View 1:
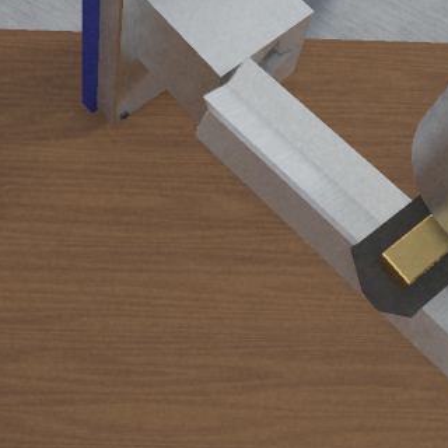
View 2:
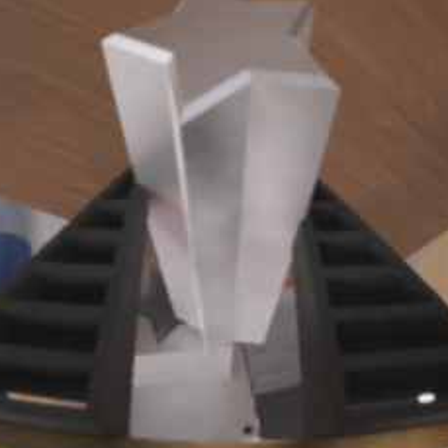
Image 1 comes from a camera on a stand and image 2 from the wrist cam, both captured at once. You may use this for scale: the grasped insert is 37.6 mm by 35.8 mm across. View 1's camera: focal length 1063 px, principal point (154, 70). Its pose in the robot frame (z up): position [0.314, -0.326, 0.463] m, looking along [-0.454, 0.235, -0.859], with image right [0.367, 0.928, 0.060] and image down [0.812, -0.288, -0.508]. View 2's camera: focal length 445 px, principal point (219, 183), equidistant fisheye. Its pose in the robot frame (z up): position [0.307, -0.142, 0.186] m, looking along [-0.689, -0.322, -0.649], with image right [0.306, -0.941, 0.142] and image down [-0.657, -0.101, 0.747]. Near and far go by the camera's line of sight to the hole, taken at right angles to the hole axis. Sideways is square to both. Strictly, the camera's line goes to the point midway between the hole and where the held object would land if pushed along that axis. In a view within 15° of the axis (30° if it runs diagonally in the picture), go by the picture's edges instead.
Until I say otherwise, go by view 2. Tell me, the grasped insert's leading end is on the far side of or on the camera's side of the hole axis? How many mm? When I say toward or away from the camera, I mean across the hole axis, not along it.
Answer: camera's side, 11.1 mm
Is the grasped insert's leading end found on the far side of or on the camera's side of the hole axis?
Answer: camera's side
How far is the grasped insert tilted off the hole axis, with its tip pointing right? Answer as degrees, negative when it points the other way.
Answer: 1.2
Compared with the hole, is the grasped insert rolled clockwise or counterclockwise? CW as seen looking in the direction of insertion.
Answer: clockwise
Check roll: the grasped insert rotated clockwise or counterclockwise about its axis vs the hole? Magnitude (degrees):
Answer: clockwise, 8.4 deg
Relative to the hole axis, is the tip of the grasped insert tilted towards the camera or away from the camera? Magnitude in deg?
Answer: away, 6.1 deg
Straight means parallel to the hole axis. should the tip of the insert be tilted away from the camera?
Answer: no
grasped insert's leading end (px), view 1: (227, 95)
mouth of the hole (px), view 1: (259, 74)
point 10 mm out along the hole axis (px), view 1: (276, 91)
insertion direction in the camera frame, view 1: [-0.63, -0.68, 0.36]
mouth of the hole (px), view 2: (169, 302)
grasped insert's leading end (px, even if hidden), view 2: (223, 317)
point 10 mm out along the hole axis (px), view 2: (166, 292)
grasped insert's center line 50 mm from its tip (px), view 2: (223, 270)
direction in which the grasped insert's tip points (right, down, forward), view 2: [0.01, 0.57, 0.82]
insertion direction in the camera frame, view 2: [0.00, 0.66, 0.75]
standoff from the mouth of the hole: 3.3 mm
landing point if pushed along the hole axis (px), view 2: (223, 320)
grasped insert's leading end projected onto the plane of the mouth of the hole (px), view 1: (221, 89)
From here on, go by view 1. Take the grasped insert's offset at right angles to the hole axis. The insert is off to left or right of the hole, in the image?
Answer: Left
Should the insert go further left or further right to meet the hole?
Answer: right
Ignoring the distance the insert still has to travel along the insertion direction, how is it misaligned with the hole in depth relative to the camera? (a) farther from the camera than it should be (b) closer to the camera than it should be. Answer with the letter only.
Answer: b
